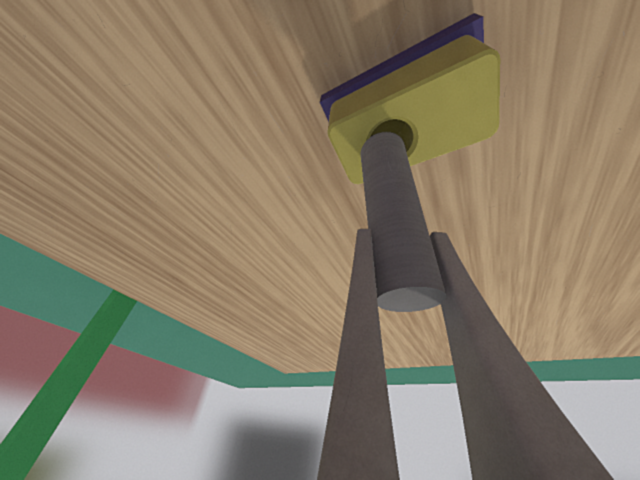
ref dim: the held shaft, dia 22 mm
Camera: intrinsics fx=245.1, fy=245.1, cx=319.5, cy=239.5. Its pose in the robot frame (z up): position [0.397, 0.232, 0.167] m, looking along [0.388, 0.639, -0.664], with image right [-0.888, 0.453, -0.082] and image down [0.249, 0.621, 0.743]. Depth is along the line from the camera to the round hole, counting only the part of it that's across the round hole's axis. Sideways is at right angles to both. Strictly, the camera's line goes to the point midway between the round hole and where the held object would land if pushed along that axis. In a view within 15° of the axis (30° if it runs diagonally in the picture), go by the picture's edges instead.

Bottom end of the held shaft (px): (382, 152)
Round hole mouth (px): (391, 143)
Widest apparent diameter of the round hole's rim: 47 px
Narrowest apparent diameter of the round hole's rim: 39 px
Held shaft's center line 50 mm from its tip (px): (396, 229)
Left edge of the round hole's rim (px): (369, 149)
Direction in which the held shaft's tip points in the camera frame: [0.03, -0.82, 0.57]
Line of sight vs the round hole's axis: 28 degrees
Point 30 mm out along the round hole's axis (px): (399, 176)
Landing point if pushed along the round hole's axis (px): (381, 148)
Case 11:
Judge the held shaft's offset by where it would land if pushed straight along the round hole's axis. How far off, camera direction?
1.1 mm too far from the camera.
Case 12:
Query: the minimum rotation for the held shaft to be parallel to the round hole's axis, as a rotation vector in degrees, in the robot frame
[7, 0, 0]
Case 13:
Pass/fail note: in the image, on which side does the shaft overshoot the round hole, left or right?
Left
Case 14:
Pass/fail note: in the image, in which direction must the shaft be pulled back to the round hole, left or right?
Right
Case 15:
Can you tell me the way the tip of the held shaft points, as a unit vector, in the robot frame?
[-0.01, -0.13, -0.99]
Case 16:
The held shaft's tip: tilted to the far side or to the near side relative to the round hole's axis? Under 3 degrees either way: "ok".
Near side
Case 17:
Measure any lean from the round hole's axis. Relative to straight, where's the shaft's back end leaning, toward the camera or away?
It's leaning away from the camera.
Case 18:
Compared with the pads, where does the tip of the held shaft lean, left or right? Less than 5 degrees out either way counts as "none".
none
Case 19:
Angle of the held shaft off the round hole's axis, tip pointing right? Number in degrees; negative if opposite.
0
